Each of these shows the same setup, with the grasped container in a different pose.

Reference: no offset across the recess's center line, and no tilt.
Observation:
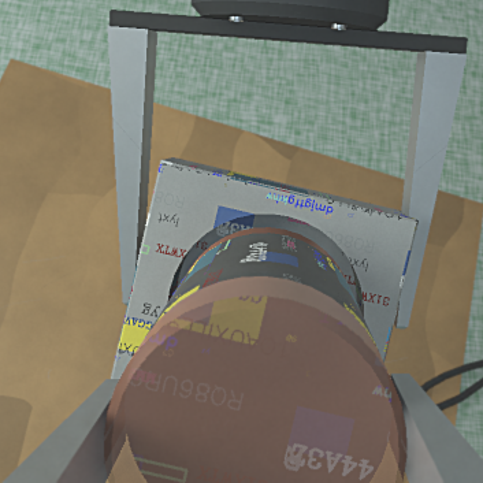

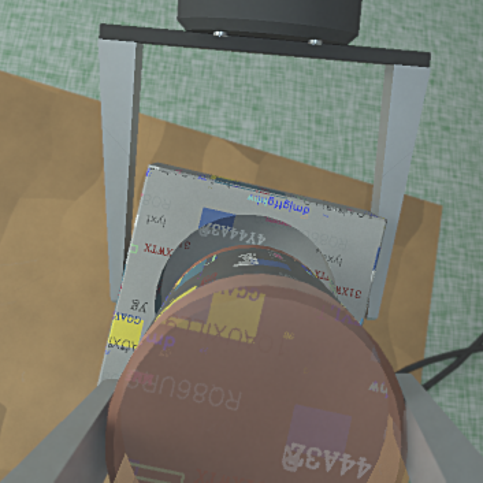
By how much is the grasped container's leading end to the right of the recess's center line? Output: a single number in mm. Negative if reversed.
0
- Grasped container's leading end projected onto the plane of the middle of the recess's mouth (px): x=247, y=316

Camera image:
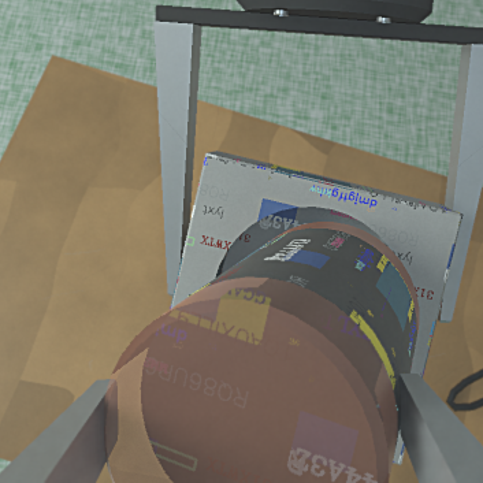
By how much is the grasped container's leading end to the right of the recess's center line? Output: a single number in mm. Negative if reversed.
7
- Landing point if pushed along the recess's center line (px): x=328, y=303
